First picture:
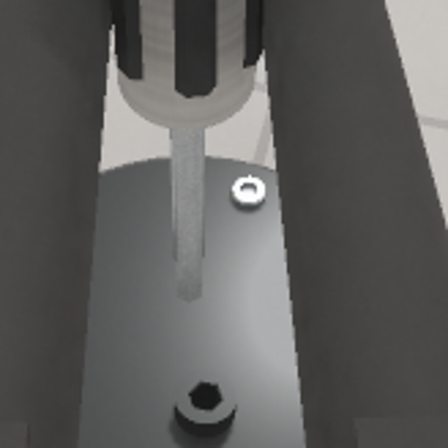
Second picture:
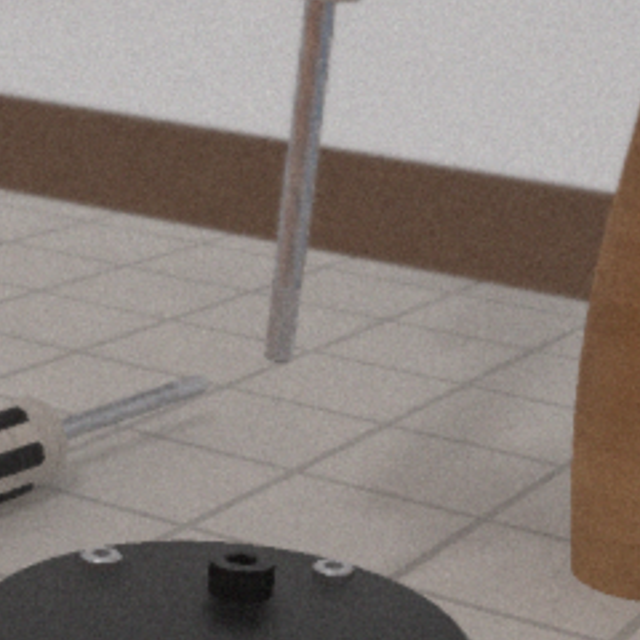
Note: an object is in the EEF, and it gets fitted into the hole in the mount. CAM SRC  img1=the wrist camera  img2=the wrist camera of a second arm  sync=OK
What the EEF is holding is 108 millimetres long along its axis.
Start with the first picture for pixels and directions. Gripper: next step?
Swing the object's rear end 2.3° to the far side, pivoting on its tip. Twist it 17.5° counterclockwise, as seen from its rear end. Move the object 3.1 mm right and 1.0 mm to the near side. Then guide it straight in.
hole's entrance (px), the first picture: [205, 396]
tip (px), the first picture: [189, 290]
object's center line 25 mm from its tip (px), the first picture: [188, 192]
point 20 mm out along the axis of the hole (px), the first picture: [210, 331]
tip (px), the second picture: [278, 359]
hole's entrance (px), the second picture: [242, 558]
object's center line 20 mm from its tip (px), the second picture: [296, 208]
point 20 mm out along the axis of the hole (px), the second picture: [253, 420]
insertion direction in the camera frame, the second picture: [-0.06, 0.93, 0.35]
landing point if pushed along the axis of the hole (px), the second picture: [261, 565]
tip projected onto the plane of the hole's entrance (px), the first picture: [184, 389]
